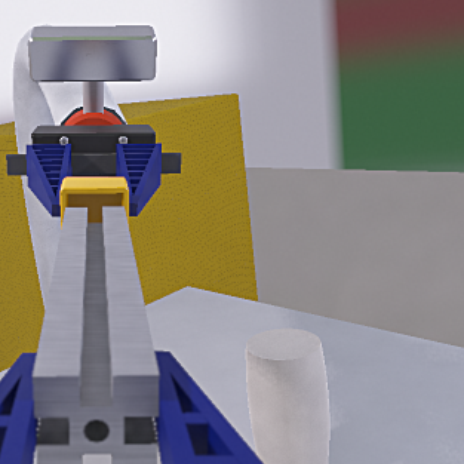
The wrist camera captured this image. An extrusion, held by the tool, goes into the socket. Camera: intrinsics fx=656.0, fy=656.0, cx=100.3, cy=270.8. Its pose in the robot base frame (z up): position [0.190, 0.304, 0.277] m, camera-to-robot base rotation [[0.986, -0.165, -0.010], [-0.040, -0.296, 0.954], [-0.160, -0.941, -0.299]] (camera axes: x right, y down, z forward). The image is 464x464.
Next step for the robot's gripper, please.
It's lined up and straight, so slide it straight in.

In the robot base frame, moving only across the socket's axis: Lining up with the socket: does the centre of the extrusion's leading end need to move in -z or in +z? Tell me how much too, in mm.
-z, 0.4 mm

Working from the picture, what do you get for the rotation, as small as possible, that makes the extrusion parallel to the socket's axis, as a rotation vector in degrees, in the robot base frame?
[0, 0, 0]

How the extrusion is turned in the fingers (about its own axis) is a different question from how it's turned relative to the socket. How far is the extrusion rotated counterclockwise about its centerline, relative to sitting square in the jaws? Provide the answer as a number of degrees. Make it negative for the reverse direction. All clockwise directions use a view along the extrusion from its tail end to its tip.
0

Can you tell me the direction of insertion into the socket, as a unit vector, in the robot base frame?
[0.03, 1.00, 0.01]

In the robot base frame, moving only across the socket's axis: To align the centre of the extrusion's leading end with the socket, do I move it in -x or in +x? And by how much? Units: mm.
-x, 0.1 mm

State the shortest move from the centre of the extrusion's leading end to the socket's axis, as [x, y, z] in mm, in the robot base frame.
[-0.1, 0.0, -0.4]
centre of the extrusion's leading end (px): (95, 235)
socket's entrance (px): (94, 221)
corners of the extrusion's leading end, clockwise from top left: (65, 207), (124, 206), (124, 263), (66, 263)
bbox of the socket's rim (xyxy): [65, 193, 123, 249]
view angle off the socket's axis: 13 degrees
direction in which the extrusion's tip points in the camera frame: [-0.01, -0.31, 0.95]

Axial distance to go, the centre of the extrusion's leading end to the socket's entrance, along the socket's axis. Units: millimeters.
Hard to tell from nearly end-on: probably 11 to 37 mm. A side view would settle it.
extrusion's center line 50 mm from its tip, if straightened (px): (96, 282)
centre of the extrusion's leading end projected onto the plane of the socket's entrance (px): (95, 220)
